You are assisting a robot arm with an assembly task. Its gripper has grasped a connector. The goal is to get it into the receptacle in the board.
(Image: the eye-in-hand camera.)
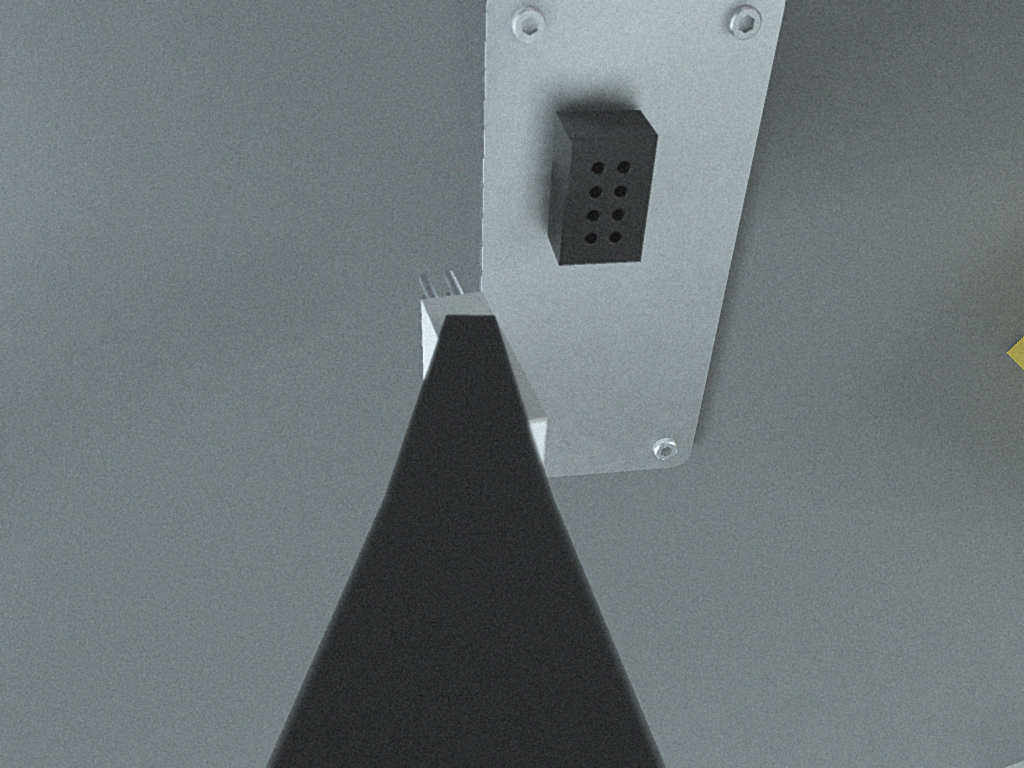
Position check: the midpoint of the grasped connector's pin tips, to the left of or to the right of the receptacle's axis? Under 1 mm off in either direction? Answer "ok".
Left
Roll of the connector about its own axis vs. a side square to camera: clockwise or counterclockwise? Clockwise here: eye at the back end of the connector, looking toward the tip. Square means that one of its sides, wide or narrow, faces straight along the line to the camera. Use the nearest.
Clockwise
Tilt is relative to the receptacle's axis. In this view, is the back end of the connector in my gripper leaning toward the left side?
No
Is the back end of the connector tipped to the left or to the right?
right
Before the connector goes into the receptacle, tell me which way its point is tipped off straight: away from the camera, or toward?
Toward
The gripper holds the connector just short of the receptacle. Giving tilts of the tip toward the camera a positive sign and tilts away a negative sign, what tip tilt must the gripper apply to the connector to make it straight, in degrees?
-3.0°
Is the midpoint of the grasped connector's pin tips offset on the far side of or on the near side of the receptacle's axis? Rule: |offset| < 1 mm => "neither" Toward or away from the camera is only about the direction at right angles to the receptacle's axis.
Far side
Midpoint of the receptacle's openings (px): (607, 204)
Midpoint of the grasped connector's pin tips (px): (436, 308)
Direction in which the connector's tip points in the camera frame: [-0.30, -0.60, 0.75]
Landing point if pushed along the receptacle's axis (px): (435, 300)
